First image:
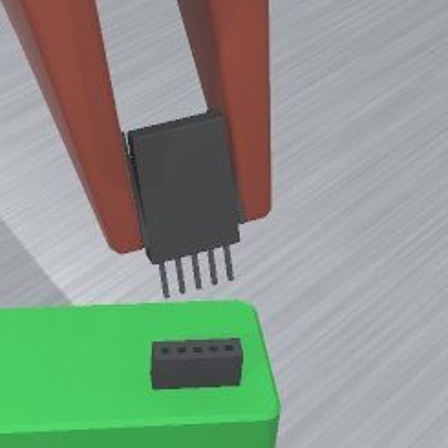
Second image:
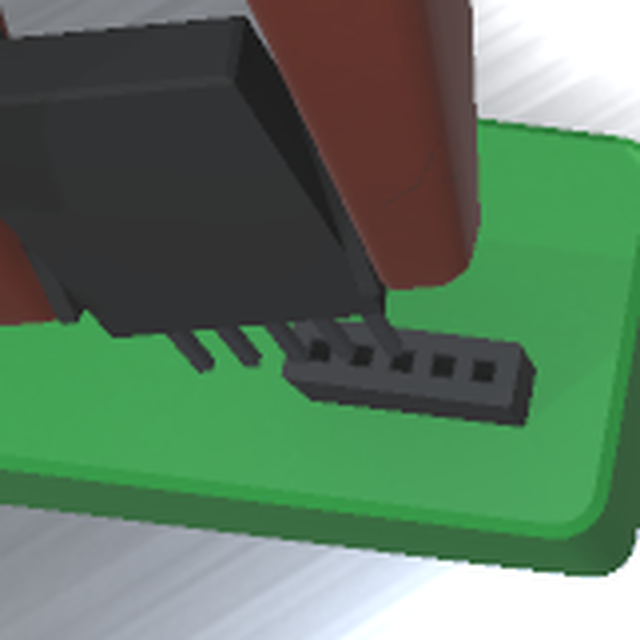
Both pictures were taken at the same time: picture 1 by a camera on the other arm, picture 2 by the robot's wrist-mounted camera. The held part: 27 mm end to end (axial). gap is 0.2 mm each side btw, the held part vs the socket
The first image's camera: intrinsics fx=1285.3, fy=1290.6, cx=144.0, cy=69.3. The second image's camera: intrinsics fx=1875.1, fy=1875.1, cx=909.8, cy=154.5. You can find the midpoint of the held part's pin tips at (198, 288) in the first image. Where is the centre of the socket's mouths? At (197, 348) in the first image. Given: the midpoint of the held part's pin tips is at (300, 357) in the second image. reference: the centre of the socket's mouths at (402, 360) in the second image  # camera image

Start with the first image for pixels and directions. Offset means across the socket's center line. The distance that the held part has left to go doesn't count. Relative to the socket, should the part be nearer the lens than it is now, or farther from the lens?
Farther

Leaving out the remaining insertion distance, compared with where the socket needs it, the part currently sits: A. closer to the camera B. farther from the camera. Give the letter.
A

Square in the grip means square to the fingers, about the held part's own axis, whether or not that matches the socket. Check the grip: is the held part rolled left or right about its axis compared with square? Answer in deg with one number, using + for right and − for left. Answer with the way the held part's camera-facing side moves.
0

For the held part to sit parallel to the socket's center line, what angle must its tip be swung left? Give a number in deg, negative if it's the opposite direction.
+12

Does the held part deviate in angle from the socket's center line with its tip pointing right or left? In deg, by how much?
Right, 12°

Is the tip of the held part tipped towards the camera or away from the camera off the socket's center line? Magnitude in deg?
Towards, 11°

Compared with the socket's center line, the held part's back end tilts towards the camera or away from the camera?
Away

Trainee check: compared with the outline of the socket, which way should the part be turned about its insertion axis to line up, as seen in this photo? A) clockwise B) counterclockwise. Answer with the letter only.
A

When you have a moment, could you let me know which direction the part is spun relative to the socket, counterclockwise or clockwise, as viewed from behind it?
Counterclockwise
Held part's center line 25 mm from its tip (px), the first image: (176, 135)
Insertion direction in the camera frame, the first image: [-0.04, 0.85, 0.53]
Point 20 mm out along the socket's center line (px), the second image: (325, 274)
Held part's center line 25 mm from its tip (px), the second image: (93, 85)
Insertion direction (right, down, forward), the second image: [-0.06, 0.33, 0.94]
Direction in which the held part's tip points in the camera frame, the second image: [0.08, 0.55, 0.83]
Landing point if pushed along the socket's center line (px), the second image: (366, 416)
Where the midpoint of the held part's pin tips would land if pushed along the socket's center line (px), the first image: (192, 366)
